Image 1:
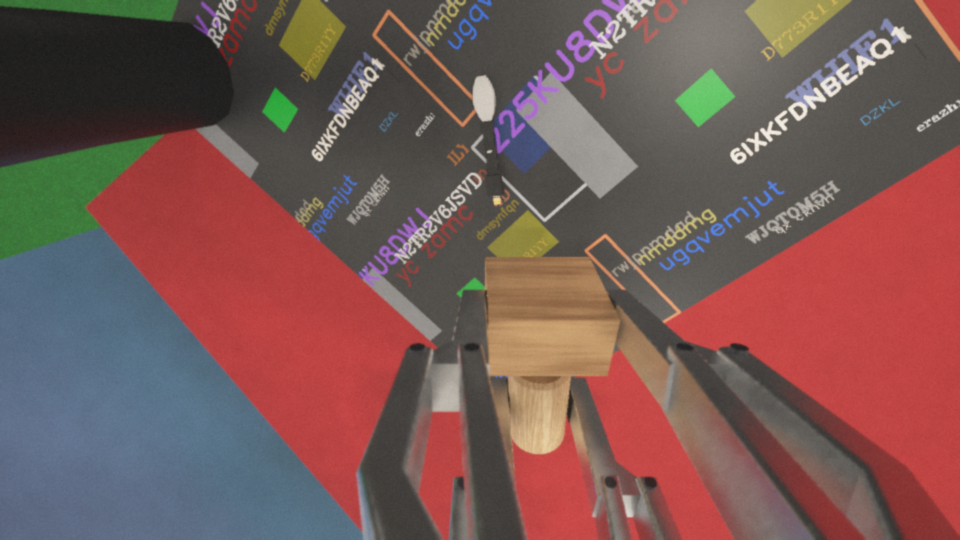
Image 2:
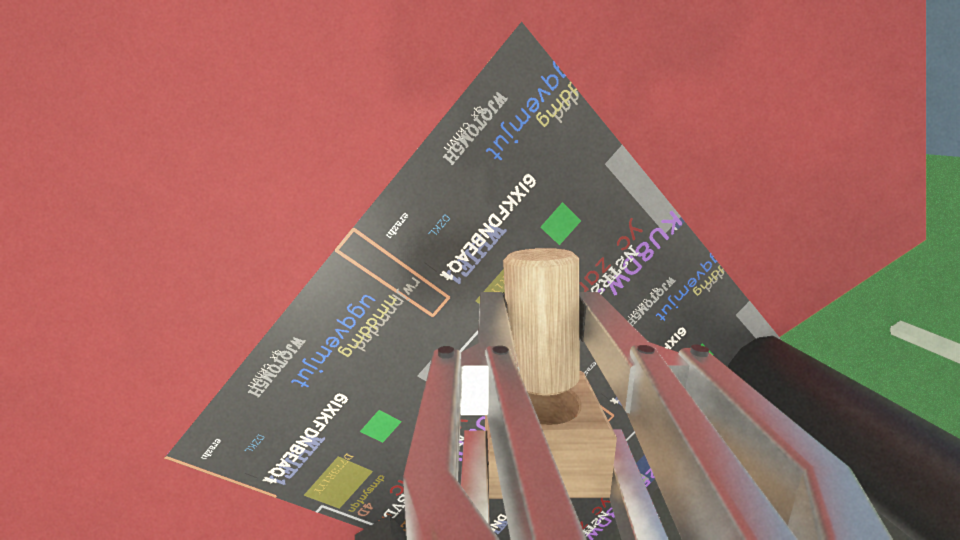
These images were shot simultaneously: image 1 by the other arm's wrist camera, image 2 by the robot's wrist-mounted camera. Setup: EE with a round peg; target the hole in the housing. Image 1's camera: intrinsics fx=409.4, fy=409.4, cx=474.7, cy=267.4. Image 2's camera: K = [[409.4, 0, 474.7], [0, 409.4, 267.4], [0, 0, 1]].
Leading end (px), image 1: (539, 361)
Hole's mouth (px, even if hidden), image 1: (540, 344)
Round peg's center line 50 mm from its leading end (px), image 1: (536, 427)
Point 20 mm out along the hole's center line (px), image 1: (537, 376)
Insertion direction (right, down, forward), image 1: [0.00, -0.86, -0.52]
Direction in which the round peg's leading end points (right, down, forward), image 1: [-0.06, -0.82, -0.57]
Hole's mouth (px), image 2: (542, 400)
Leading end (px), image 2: (543, 379)
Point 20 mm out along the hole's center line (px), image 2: (545, 357)
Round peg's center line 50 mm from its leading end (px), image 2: (540, 260)
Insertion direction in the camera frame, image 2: [0.00, 0.96, 0.28]
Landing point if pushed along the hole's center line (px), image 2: (542, 401)
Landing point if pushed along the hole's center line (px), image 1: (541, 345)

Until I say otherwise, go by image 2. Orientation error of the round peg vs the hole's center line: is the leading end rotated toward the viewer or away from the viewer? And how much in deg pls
Toward, 3.1°

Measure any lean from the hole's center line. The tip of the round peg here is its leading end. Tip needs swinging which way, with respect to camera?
Away from the camera.

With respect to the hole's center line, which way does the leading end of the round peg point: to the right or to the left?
Right

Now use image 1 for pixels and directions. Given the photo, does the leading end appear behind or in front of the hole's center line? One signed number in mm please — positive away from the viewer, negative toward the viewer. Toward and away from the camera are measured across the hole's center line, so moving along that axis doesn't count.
-0.4

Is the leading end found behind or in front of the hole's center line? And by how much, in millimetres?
In front, 0.4 mm
